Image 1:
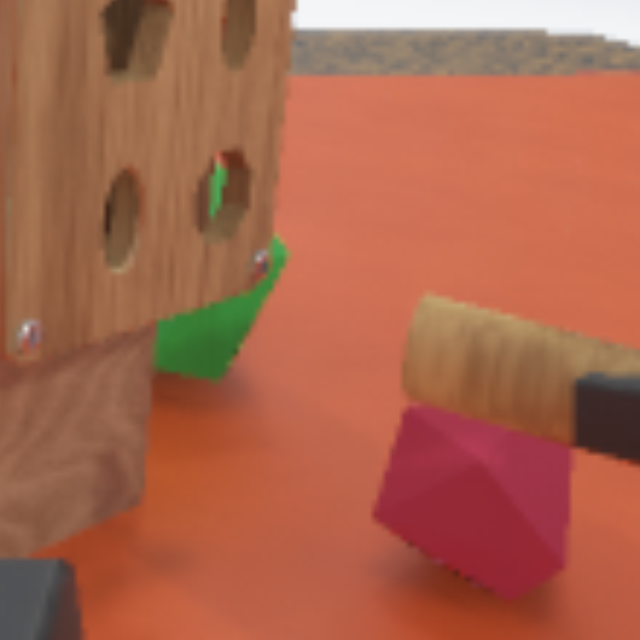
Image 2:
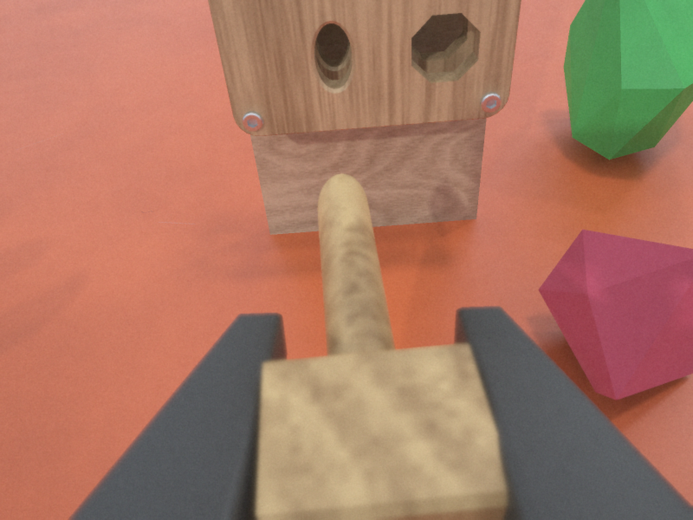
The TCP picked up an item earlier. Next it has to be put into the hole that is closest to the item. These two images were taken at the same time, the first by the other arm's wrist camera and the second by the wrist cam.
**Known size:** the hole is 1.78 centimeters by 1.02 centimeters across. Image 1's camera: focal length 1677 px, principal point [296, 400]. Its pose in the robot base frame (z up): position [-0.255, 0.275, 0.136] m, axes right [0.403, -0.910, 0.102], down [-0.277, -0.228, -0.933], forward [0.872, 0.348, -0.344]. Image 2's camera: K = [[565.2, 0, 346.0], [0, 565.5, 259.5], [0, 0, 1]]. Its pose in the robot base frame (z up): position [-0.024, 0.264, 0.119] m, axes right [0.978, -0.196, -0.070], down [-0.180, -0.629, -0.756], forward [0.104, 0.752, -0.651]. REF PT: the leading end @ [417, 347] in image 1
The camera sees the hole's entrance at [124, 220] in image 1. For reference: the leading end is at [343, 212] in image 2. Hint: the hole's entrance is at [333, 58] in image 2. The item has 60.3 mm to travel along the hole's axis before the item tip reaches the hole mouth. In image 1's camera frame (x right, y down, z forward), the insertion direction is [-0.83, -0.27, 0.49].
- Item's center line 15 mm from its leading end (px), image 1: [503, 370]
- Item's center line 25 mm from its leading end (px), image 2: [354, 302]
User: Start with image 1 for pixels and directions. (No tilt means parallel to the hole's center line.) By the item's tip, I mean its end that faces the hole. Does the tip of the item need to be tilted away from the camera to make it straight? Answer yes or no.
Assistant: yes
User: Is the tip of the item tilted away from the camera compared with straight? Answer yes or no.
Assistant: no
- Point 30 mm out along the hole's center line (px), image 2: [335, 108]
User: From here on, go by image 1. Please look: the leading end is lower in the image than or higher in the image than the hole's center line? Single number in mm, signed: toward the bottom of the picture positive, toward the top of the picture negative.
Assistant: 6.8
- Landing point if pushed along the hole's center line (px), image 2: [337, 84]
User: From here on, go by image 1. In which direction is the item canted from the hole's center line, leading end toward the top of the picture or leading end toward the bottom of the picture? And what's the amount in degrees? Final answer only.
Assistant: 1° down
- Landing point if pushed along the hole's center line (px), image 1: [122, 260]
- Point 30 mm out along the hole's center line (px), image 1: [264, 259]
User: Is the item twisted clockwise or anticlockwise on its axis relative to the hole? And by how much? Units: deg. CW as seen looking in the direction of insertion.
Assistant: 1° clockwise
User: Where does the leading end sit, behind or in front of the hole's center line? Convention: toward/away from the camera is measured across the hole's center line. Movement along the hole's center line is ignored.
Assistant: Behind
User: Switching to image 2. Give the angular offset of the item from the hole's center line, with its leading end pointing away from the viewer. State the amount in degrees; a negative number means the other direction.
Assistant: 0
